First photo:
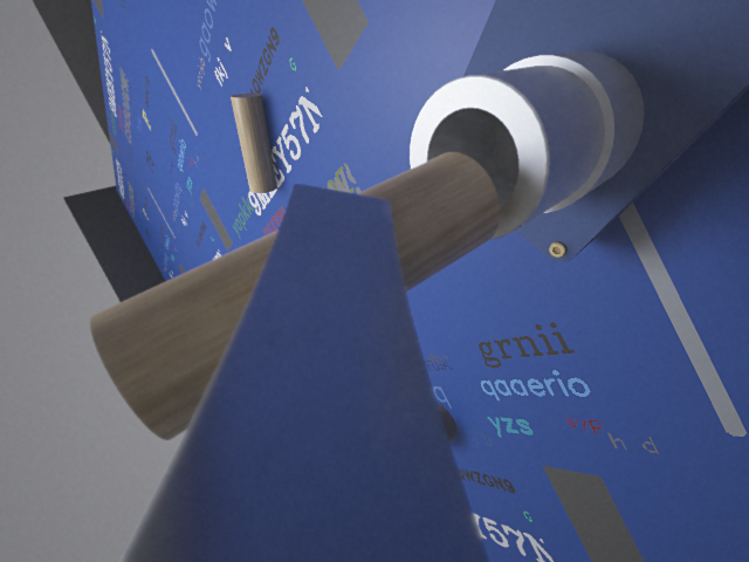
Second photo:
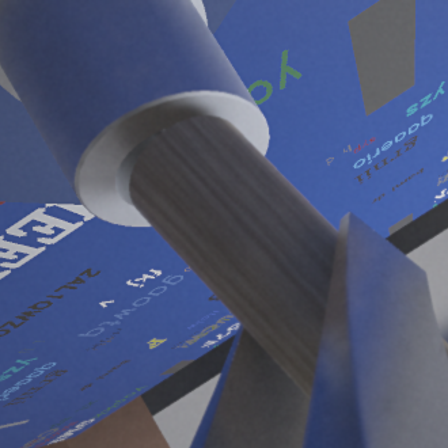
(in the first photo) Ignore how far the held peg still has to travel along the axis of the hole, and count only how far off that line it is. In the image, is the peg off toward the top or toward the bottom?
Bottom
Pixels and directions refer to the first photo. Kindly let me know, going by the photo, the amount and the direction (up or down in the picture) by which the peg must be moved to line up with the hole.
Up, 6 mm
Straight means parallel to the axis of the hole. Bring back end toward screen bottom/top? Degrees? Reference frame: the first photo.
Toward screen top, 3.4°
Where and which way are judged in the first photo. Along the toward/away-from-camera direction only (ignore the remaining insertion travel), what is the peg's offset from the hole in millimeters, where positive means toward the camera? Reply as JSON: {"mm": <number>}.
{"mm": -1}
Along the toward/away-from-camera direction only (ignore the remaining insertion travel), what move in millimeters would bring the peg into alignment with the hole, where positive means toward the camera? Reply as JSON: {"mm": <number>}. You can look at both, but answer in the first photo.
{"mm": 1}
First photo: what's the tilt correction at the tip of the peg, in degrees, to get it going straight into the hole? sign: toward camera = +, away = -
-11.5°
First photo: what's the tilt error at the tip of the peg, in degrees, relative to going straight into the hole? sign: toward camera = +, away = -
+11.5°
